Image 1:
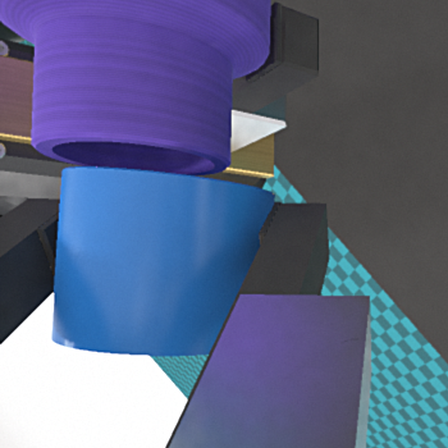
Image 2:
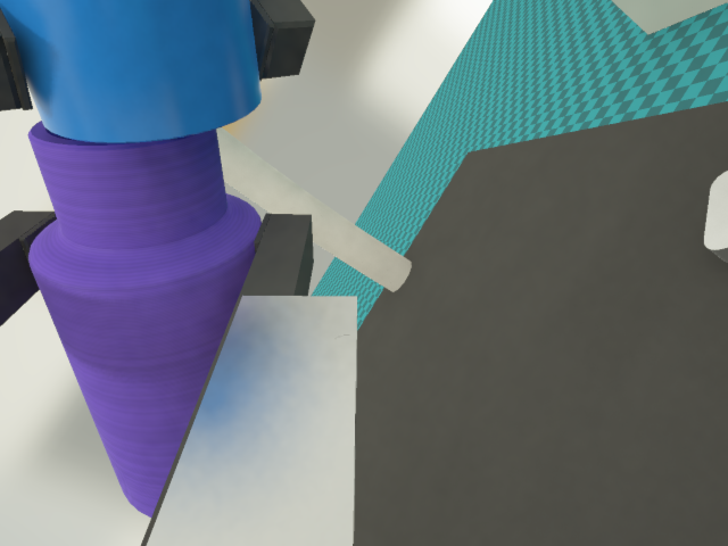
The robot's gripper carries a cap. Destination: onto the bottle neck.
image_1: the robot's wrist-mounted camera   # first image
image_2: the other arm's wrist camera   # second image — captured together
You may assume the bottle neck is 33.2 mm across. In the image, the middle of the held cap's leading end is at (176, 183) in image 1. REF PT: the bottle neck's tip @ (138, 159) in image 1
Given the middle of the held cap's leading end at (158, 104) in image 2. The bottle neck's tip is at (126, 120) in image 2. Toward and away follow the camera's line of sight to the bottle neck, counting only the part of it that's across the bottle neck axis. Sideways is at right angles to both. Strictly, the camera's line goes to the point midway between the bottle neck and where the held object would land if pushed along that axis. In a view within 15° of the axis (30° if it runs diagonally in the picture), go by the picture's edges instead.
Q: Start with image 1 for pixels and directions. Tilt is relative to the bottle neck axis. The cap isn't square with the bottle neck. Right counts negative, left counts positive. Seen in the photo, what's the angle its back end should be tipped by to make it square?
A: -2°
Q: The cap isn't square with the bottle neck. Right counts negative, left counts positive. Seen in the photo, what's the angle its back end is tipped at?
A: 2°
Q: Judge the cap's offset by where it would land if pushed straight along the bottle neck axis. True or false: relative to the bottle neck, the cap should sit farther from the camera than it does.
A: False
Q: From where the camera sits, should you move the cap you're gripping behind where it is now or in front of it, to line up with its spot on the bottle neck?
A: In front
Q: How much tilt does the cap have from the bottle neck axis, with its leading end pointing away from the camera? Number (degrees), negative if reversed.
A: -4
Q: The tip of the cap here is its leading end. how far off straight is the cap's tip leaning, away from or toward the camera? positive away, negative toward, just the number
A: -4°
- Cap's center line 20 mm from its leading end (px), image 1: (169, 283)
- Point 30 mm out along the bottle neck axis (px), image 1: (133, 318)
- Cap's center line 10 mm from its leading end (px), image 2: (143, 47)
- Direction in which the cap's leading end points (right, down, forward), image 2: [0.00, 0.80, 0.59]
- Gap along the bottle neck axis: 3.4 mm
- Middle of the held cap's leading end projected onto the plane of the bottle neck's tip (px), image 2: (162, 123)
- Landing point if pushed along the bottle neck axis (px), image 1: (176, 166)
